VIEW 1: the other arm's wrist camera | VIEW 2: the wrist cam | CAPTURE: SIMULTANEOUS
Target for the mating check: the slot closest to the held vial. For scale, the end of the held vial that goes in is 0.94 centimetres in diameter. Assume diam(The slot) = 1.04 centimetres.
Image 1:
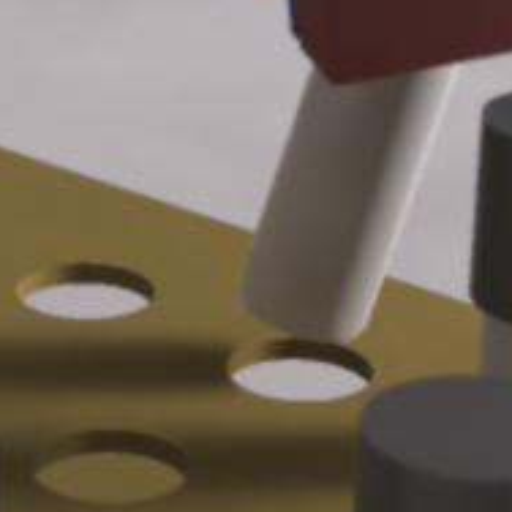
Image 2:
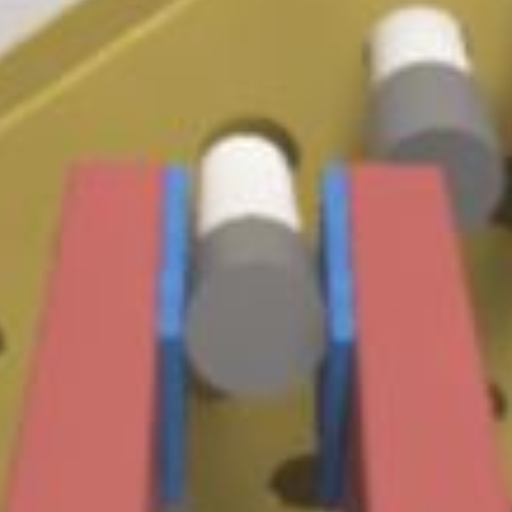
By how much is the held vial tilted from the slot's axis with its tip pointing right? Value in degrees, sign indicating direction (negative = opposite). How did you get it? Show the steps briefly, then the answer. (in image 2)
Tip at (243, 180)
30 mm back along its center line: (251, 277)
If it were straight, that would be at (242, 363)
The difference has a component of 8.9 px right
At about 11.69 px/mm, that's 8.9 / 11.69 = 0.8 mm
Its back end leans asin(0.8 / 30) = 2° that way, so its tip points left
=> -2

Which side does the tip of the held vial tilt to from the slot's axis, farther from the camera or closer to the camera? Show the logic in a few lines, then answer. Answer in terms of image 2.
If it were straight, the held vial would be seen about 32° from end-on
It's seen about 16° from end-on
Its back end leans 32 - 16 = 16° closer to the camera, so its tip points farther from the camera
=> Farther
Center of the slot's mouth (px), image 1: (299, 368)
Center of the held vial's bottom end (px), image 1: (298, 315)
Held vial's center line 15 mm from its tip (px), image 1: (366, 119)
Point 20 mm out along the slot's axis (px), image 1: (312, 100)
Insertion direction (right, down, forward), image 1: [-0.03, 0.92, 0.39]
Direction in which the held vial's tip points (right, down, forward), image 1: [-0.30, 0.90, 0.33]
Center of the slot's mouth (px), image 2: (250, 159)
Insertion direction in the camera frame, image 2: [0.07, -0.55, 0.84]
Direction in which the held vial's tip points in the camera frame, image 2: [0.05, -0.30, 0.95]
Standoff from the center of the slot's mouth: 3.8 mm
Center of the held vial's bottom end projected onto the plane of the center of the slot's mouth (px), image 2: (243, 160)
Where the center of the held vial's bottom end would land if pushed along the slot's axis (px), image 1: (295, 365)
